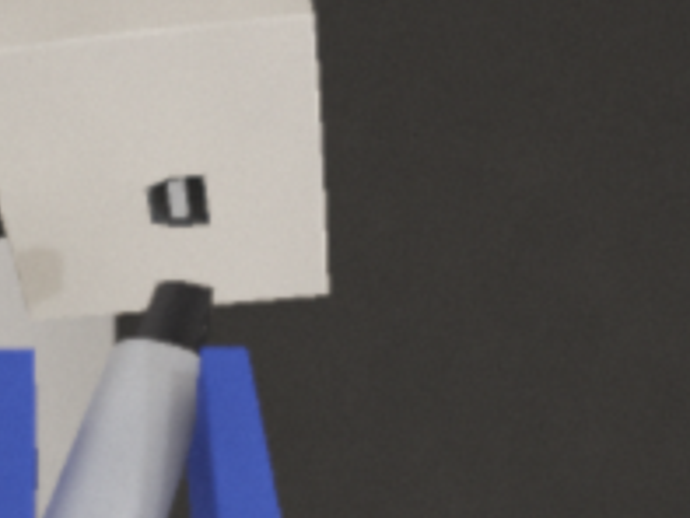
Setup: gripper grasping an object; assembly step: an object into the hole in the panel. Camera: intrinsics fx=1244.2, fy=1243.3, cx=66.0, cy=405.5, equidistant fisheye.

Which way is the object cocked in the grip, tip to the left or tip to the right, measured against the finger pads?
right

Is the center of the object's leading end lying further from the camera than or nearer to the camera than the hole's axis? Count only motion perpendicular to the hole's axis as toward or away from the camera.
nearer

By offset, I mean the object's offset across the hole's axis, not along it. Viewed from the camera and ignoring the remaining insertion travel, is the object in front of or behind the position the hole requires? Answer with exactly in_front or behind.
in_front

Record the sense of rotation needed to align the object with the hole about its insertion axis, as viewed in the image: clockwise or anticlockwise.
anticlockwise

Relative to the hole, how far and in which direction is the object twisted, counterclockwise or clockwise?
It's twisted 10° clockwise.

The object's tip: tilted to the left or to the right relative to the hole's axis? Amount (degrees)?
16 degrees right

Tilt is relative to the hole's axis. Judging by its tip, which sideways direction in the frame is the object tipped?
Right

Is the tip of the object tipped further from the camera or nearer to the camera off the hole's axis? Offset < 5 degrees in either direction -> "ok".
ok
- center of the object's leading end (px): (184, 302)
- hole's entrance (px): (177, 202)
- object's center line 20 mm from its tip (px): (141, 420)
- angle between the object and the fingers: 18 degrees
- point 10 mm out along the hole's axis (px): (179, 248)
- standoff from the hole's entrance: 23.8 mm
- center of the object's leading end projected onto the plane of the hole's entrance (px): (179, 186)
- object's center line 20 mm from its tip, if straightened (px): (188, 421)
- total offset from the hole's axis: 2.9 mm
